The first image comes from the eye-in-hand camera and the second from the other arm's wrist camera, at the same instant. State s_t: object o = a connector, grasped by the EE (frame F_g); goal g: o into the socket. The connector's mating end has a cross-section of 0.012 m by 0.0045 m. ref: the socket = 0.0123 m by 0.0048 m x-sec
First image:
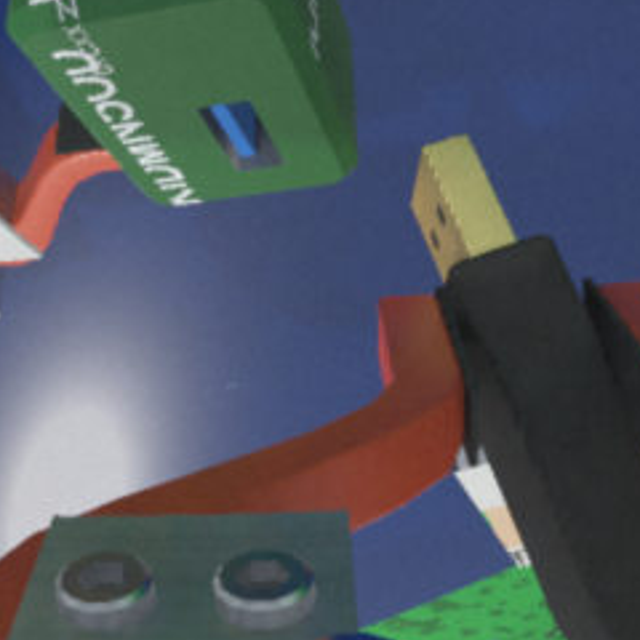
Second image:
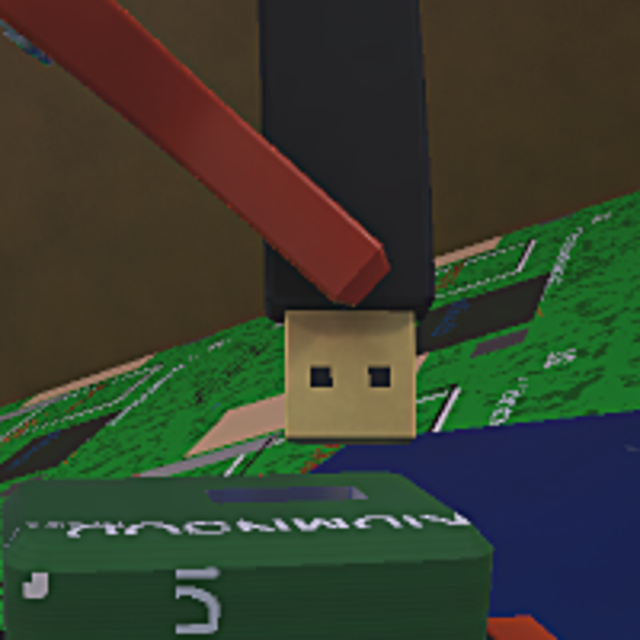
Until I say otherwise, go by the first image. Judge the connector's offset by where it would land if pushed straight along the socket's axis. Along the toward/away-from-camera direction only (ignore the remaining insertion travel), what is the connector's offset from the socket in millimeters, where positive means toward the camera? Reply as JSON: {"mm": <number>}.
{"mm": -6.8}
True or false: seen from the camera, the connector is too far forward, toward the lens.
False
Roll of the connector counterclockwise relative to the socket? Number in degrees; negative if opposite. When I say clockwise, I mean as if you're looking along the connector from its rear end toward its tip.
-13
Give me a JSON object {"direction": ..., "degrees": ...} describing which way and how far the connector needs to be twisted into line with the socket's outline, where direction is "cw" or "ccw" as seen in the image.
{"direction": "ccw", "degrees": 13}
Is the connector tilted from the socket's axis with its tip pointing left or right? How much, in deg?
Left, 17°
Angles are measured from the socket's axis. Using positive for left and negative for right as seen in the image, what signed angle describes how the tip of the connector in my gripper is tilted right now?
17°
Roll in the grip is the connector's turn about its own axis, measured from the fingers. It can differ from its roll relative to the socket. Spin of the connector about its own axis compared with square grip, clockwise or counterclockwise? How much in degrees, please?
Clockwise, 1°
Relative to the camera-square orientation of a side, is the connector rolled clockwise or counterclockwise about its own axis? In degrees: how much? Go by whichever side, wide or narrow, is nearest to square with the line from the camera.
Clockwise, 17°
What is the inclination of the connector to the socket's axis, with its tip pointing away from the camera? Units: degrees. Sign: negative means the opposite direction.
0
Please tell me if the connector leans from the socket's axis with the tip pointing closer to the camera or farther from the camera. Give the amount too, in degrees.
0°
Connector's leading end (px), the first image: (437, 169)
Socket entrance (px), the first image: (243, 138)
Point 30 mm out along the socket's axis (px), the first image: (248, 473)
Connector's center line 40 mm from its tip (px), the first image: (611, 566)
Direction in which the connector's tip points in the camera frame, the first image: [-0.35, -0.83, 0.44]
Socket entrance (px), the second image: (286, 494)
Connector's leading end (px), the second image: (349, 441)
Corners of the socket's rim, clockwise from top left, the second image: (203, 489), (353, 485), (370, 499), (214, 503)
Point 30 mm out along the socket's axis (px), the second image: (291, 103)
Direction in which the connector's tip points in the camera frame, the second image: [-0.02, 1.00, -0.09]
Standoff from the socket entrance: 0.9 mm
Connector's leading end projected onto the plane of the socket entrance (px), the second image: (349, 451)
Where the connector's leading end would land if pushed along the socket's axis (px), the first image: (436, 162)
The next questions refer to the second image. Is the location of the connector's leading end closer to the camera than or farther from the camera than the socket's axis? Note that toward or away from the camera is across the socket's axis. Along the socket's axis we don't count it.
Farther
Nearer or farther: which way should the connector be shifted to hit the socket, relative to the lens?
Nearer
